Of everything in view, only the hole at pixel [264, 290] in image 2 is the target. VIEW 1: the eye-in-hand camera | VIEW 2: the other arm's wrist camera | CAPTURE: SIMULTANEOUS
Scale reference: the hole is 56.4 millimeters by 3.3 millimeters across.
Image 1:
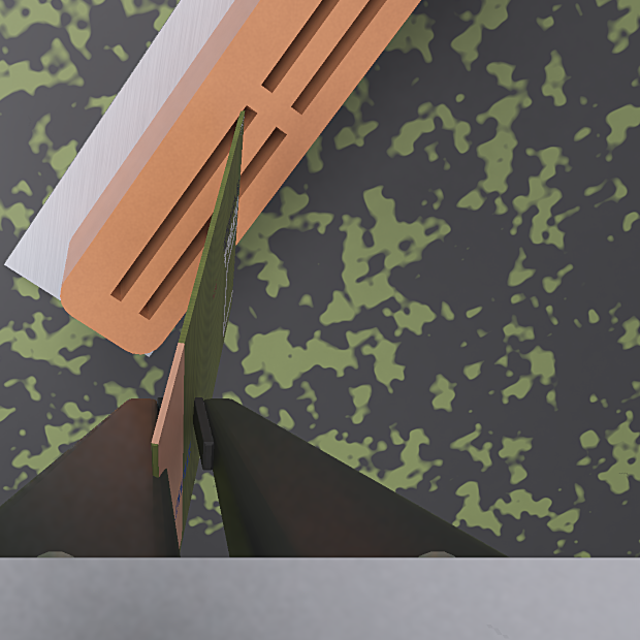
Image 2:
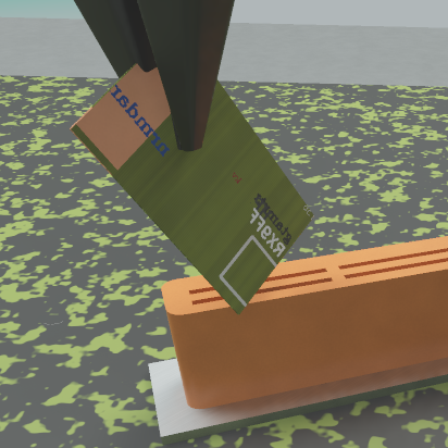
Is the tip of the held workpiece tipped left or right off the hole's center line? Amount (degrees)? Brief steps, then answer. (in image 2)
Tip at (277, 263)
50 mm back along its center line: (197, 163)
If it were straight, that would be at (262, 137)
The difference has a component of 68.3 px left
At about 2.9 px/mm, that's 68.3 / 2.9 = 23.6 mm
Its tail end leans asin(23.6 / 50) = 28° that way, so its tip points right
Final answer: right, 28 degrees
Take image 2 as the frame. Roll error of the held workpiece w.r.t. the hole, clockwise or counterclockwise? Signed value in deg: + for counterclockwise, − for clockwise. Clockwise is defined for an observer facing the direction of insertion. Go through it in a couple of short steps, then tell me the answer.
Across its tip, its midline runs from (240, 312) to (312, 218)
Matched to the hole, that would run from (224, 300) to (330, 227)
So it's rolled about 34° counterclockwise
Final answer: 34
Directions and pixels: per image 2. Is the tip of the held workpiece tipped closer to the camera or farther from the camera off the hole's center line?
farther
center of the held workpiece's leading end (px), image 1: (235, 216)
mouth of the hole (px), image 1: (210, 227)
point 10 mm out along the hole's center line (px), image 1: (215, 237)
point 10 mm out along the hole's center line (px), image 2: (261, 268)
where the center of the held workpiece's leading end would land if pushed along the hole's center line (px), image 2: (280, 288)
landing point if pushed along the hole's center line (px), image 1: (228, 206)
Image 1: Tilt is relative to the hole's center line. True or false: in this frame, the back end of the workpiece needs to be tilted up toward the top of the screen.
True
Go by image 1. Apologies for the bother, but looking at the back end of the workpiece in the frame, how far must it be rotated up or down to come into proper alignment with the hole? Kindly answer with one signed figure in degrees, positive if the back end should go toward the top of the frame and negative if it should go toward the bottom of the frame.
+24°
